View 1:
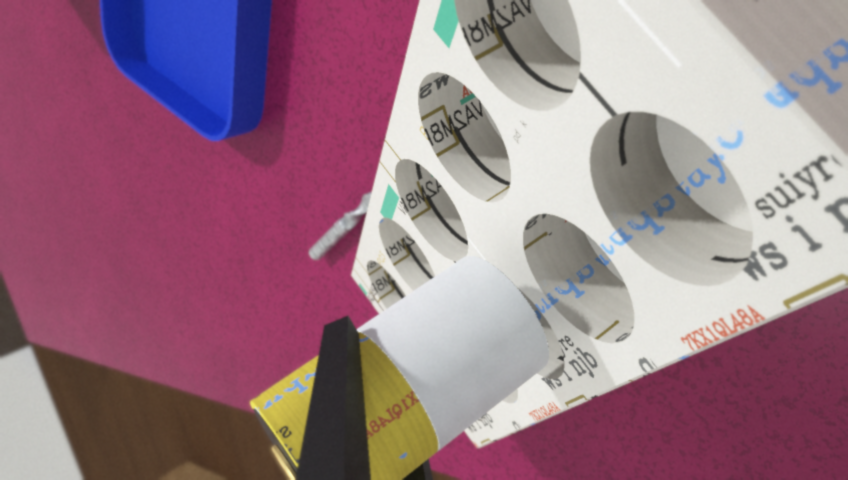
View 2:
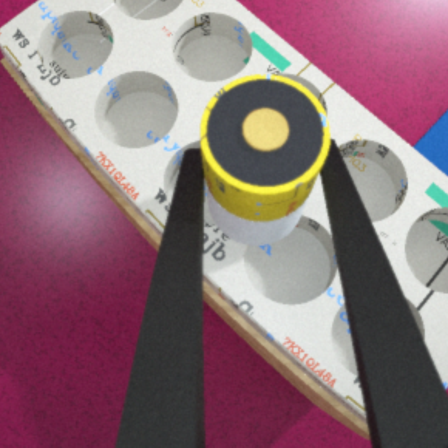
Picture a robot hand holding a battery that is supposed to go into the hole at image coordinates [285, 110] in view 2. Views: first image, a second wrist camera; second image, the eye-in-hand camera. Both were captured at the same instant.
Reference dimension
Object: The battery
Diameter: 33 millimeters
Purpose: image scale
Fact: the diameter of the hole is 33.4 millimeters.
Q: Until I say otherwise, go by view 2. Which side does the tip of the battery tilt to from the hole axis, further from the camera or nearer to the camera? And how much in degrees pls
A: 0.0 degrees
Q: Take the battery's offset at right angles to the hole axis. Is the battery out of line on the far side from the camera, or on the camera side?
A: On the camera side, 40.4 mm.
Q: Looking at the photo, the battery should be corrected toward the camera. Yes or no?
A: No
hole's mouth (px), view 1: (430, 211)
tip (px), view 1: (502, 312)
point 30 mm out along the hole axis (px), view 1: (342, 266)
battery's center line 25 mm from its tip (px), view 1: (422, 370)
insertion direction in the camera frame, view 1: [0.79, -0.51, 0.35]
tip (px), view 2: (255, 199)
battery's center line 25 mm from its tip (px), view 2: (258, 176)
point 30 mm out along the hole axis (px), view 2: (292, 73)
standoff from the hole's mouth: 9.1 mm
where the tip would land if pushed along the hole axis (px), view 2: (254, 207)
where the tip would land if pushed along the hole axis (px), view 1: (529, 292)
